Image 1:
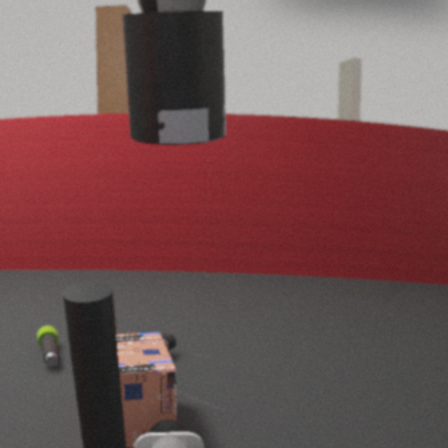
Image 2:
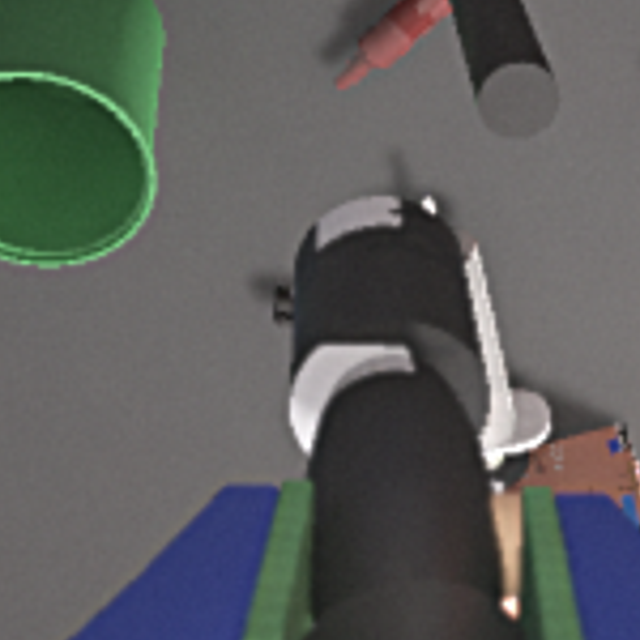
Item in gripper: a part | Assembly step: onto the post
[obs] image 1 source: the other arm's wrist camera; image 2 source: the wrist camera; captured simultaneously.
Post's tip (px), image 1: [87, 291]
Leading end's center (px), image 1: [178, 135]
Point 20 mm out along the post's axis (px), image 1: [76, 183]
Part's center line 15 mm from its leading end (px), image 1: [174, 46]
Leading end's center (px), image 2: [379, 271]
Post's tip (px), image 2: [519, 101]
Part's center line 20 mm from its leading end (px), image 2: [390, 400]
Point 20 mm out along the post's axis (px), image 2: [547, 183]
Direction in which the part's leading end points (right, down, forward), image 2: [-0.07, -0.44, 0.89]
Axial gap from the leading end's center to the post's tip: 26.8 mm
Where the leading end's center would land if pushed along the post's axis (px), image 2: [369, 147]
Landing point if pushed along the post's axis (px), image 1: [182, 282]

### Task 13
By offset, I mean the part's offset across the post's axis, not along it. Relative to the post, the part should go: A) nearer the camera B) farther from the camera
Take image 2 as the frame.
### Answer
A

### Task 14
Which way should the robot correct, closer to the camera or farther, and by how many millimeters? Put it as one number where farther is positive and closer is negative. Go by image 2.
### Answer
-1.7 mm

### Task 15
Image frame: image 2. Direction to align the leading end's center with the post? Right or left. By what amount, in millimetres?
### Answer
17.1 mm right

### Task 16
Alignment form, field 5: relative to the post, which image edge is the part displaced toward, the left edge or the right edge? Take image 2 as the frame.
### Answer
Left edge
